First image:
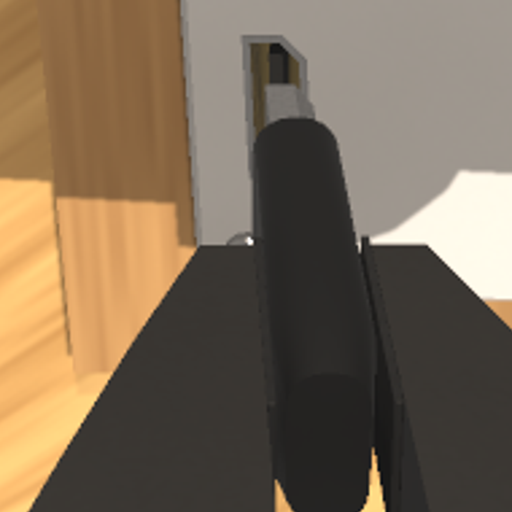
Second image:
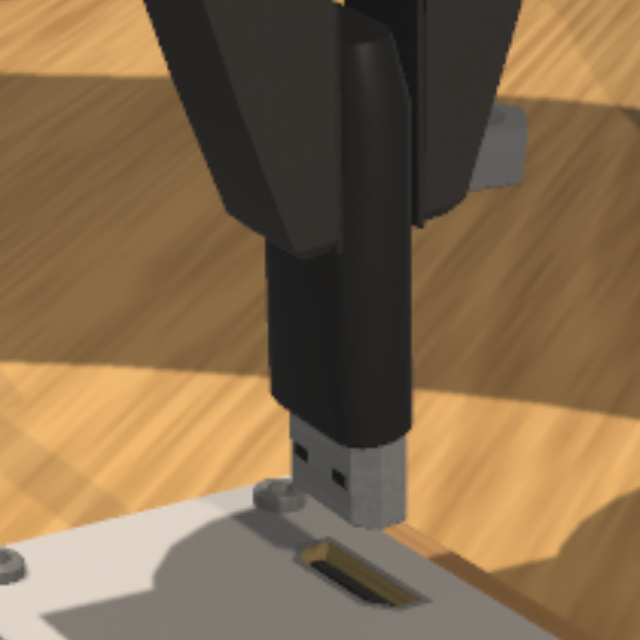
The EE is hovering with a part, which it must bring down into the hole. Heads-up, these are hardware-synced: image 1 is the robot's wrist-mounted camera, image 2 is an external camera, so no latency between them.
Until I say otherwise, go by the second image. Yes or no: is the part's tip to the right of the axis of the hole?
No
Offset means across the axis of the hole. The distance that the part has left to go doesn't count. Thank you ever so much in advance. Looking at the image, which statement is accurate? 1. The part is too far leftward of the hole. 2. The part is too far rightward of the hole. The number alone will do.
1
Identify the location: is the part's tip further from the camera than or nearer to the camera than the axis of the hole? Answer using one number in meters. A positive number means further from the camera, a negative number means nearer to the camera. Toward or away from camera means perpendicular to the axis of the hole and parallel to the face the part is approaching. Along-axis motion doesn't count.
-0.001
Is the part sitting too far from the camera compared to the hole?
No
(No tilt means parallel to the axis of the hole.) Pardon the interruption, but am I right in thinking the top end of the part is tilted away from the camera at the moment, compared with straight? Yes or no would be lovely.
No
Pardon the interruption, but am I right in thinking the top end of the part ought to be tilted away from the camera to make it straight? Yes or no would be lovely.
Yes
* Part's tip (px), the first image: (288, 151)
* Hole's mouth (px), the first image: (277, 108)
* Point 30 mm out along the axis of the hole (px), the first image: (250, 269)
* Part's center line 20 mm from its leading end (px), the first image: (302, 258)
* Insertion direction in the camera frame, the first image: [0.14, -0.37, 0.92]
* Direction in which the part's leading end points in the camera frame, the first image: [0.01, -0.34, 0.94]
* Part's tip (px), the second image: (341, 498)
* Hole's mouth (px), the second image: (353, 575)
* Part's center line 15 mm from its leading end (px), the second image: (338, 352)
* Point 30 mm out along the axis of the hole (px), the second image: (379, 272)
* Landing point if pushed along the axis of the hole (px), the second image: (335, 577)
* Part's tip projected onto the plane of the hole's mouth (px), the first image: (294, 113)
